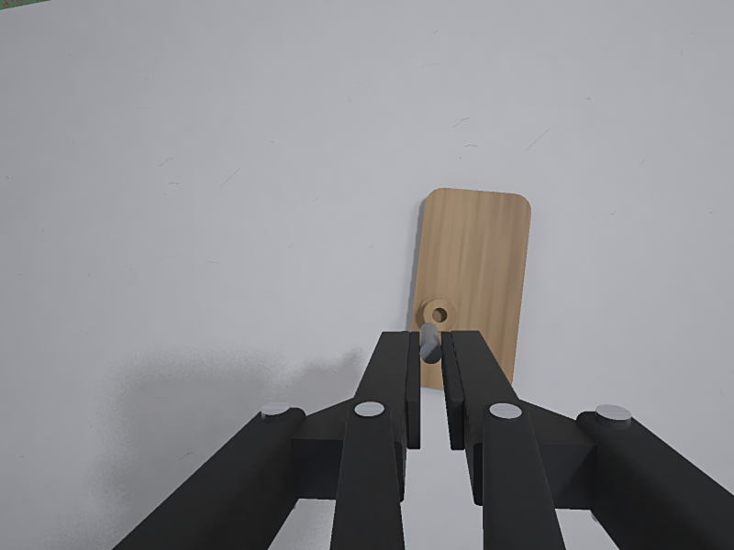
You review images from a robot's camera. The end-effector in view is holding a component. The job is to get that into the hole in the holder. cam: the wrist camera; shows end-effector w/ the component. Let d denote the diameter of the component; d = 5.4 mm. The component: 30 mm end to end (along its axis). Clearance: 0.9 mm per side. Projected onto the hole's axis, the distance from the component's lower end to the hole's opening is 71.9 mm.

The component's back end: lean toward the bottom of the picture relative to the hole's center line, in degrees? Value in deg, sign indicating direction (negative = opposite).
5
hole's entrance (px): [439, 315]
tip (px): [429, 330]
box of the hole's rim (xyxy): [432, 307, 447, 322]
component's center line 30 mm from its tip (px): [430, 352]
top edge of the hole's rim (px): [439, 307]
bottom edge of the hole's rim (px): [439, 322]
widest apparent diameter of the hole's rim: 15 px
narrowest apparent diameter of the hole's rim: 15 px
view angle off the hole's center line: 4°
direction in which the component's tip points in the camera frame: [0.13, -0.05, 0.99]
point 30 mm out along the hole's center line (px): [442, 319]
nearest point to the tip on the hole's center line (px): [447, 329]
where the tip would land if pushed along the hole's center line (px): [427, 316]
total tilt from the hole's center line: 5°
